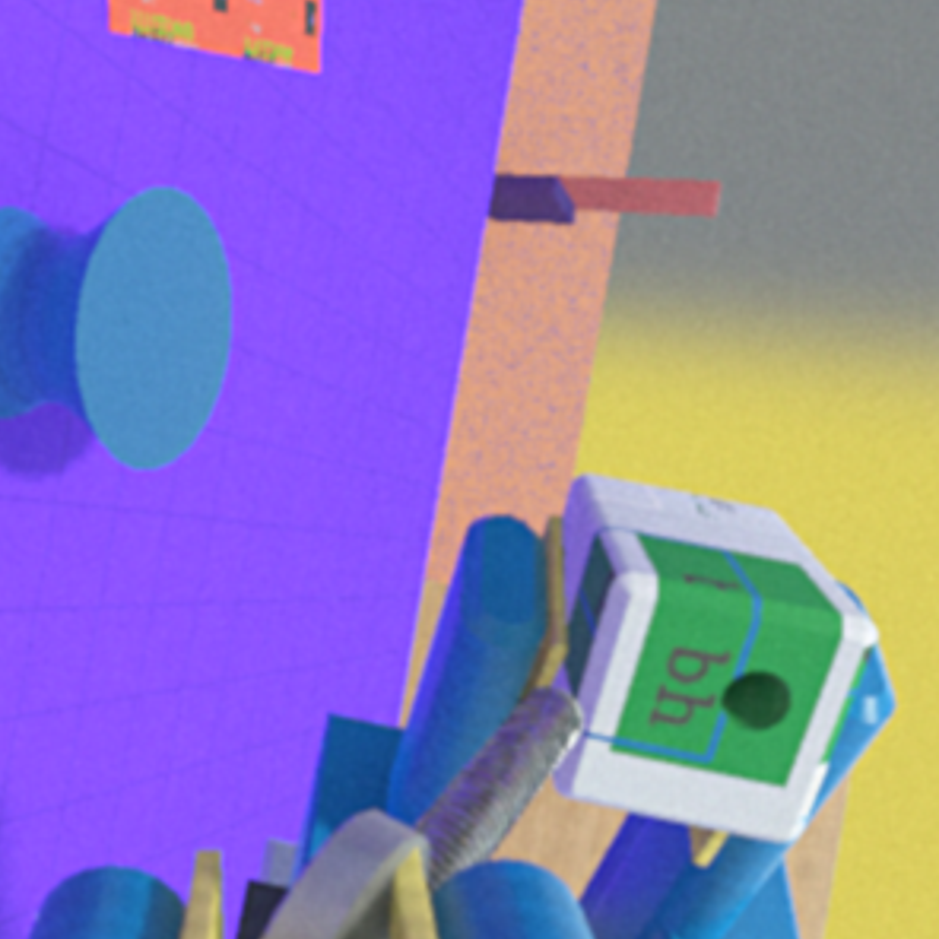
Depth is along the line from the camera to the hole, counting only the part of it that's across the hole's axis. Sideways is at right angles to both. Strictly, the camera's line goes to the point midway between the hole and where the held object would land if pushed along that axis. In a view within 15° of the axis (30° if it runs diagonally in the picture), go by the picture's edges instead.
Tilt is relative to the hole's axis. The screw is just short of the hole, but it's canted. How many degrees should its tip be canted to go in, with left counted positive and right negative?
+24°
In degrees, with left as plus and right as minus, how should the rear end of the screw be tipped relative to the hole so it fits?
-24°
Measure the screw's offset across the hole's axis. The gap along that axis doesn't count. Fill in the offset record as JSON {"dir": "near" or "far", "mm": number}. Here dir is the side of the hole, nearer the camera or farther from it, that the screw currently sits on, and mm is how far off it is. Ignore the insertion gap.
{"dir": "near", "mm": 9.7}
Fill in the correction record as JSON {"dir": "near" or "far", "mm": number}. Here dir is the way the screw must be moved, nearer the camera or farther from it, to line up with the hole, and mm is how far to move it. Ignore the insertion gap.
{"dir": "far", "mm": 9.7}
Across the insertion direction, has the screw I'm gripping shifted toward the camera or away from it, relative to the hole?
It has shifted toward the camera.
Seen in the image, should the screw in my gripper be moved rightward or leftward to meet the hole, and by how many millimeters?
Rightward, 17.9 mm
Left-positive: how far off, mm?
17.9 mm
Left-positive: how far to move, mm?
-17.9 mm
